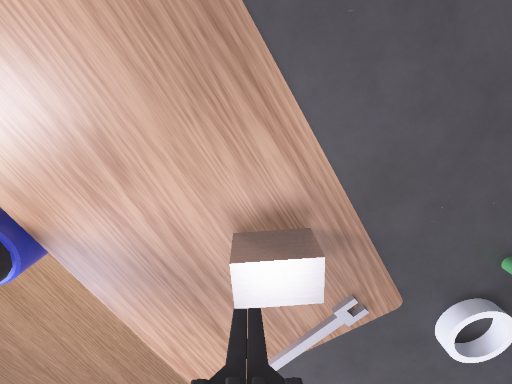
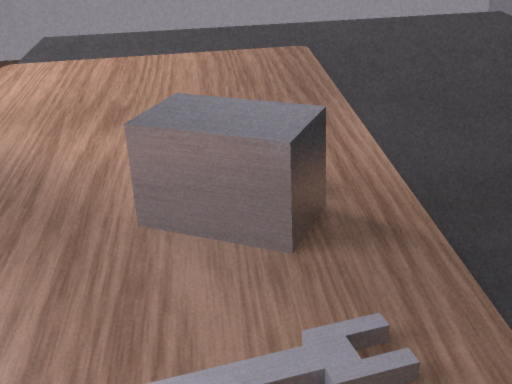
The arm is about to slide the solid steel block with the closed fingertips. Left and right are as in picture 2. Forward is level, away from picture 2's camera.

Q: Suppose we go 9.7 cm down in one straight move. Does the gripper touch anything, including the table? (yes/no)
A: no
